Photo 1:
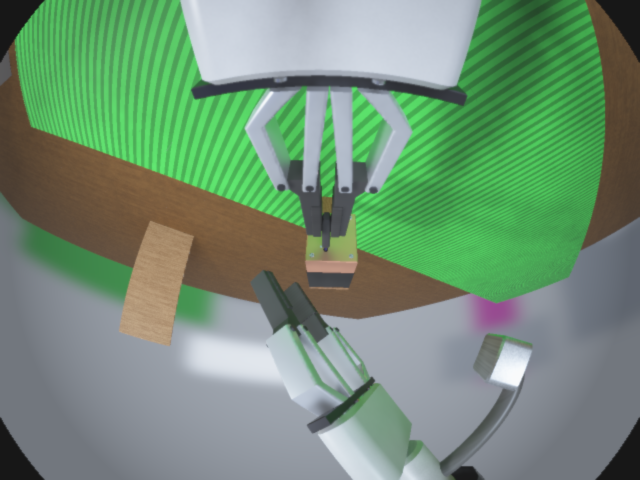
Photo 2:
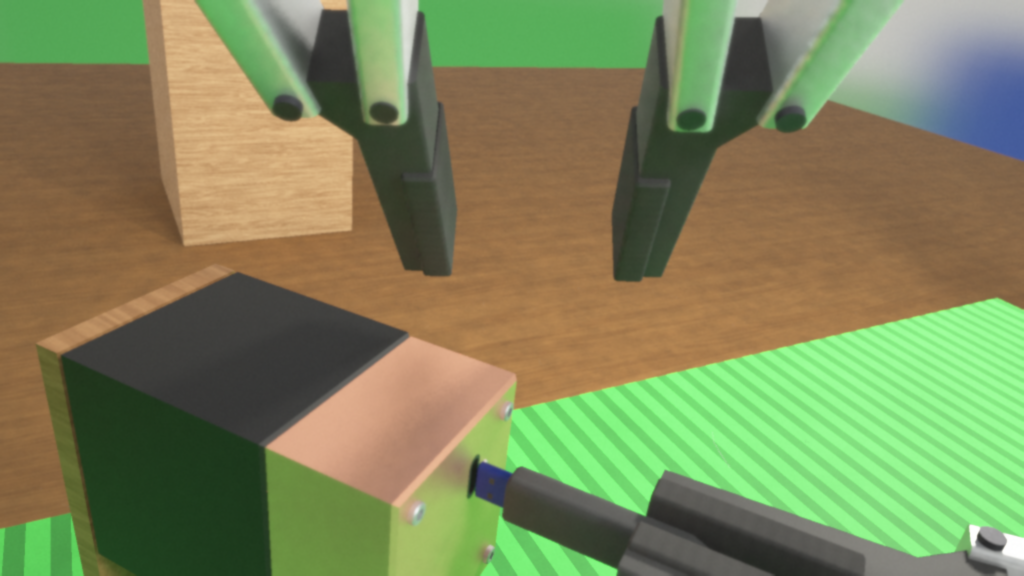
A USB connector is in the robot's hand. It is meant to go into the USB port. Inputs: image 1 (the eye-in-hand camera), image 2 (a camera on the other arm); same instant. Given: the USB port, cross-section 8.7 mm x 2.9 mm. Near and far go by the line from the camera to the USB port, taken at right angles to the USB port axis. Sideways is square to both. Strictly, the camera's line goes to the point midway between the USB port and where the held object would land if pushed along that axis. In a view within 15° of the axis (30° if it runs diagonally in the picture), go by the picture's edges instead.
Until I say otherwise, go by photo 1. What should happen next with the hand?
It's lined up and straight, so push it straight in.
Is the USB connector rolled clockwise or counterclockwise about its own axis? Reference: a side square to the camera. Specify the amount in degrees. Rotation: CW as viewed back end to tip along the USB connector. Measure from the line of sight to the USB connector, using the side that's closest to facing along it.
Hard to tell from this view: probably between 19° clockwise and 9° counterclockwise. I'd look again from closer, or from another side.
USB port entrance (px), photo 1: [325, 246]
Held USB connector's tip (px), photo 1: [325, 246]
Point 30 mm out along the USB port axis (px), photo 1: [326, 229]
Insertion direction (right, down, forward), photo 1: [0.01, 0.47, 0.88]
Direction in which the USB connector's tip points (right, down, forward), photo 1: [0.01, 0.47, 0.88]
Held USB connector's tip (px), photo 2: [478, 478]
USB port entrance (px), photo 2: [473, 476]
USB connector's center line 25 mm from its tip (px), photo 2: [599, 529]
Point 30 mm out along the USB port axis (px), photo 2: [619, 537]
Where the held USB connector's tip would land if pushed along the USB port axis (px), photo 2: [473, 476]
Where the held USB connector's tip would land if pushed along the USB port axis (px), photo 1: [325, 246]
